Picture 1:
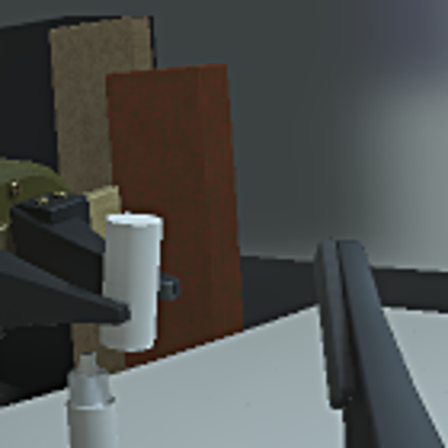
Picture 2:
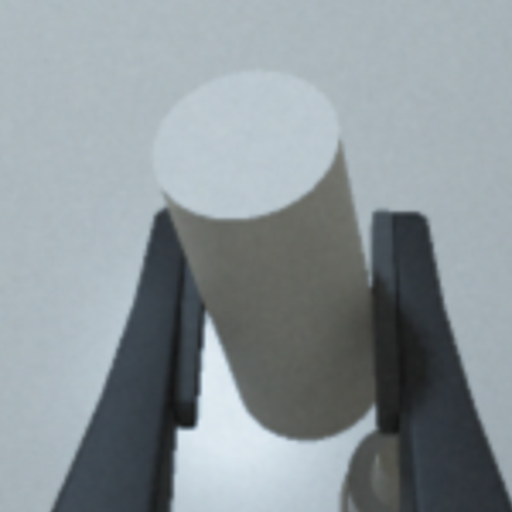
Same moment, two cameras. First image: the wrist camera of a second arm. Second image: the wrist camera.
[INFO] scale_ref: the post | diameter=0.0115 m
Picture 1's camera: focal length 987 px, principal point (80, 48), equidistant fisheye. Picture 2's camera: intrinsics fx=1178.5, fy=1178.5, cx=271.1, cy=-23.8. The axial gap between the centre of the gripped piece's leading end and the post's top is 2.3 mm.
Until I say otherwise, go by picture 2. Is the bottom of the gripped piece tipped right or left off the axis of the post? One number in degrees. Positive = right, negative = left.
+1

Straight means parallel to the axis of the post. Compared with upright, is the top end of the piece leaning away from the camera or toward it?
away

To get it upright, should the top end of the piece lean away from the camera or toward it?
toward

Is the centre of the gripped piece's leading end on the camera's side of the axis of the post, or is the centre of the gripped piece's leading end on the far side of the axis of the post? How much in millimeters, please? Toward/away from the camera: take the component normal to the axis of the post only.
Far side, 9.3 mm
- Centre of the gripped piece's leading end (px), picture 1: (127, 342)
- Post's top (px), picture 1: (86, 353)
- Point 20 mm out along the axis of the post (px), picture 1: (81, 283)
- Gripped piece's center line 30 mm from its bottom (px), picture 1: (133, 236)
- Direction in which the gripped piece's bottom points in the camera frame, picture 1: [-0.05, 1.00, 0.03]
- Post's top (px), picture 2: (397, 459)
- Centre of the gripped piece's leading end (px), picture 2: (310, 370)
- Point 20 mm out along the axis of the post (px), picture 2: (383, 377)
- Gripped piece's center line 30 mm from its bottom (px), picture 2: (256, 178)
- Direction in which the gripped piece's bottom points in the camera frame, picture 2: [0.17, 0.73, 0.66]
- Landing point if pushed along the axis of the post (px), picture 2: (313, 379)
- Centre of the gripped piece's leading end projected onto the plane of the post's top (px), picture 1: (127, 350)
